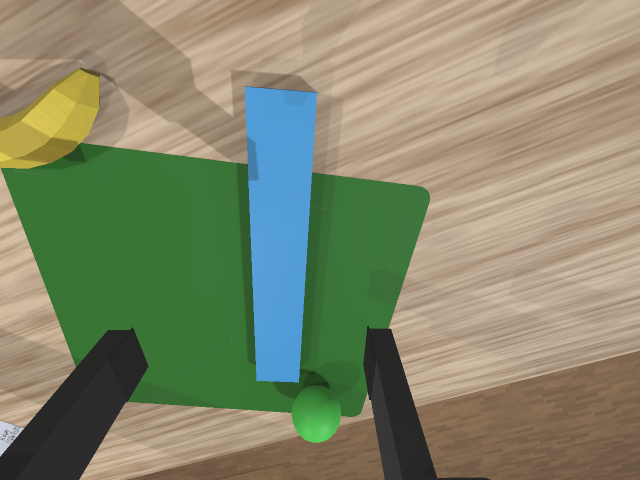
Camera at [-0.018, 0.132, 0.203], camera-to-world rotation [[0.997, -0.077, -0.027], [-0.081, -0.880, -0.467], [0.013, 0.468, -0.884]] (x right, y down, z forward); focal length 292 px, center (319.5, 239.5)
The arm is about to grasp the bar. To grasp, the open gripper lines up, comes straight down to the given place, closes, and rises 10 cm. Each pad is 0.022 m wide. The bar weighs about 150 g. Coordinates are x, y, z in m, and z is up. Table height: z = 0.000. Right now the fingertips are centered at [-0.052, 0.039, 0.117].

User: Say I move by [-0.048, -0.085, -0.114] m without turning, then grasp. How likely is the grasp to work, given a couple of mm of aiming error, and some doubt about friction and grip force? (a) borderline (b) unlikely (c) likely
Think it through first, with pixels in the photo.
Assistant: Open fingertips: [190, 317] and [293, 316]
Their height above the table: 0.003 m
Way in: a finger hits the bar at [292, 318].
Answer: b
